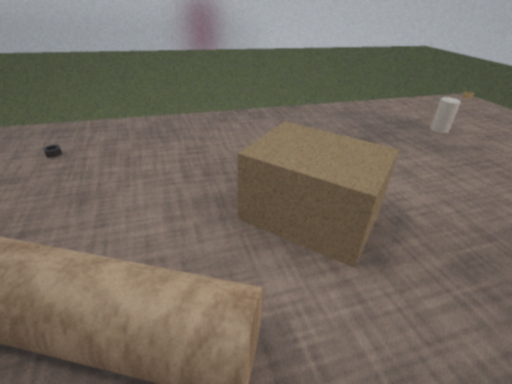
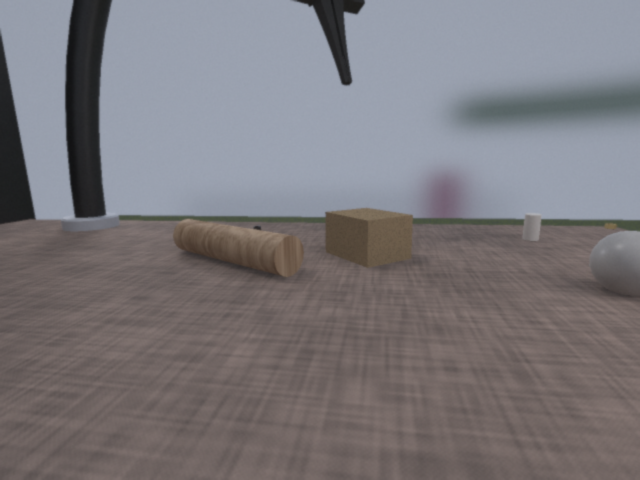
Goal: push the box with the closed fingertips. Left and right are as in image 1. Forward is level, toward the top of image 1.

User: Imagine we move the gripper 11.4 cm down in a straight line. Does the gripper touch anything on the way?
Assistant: No.
